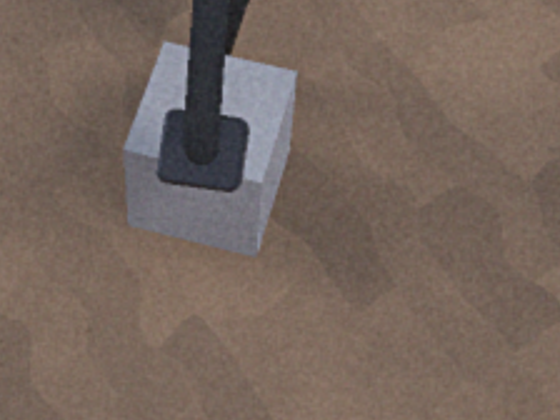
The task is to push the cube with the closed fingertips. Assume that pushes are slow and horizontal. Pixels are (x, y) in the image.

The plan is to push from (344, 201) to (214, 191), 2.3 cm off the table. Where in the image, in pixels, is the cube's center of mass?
(210, 150)

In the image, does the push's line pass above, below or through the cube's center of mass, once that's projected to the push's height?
Below it

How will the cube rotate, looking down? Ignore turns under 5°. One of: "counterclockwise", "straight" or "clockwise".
clockwise
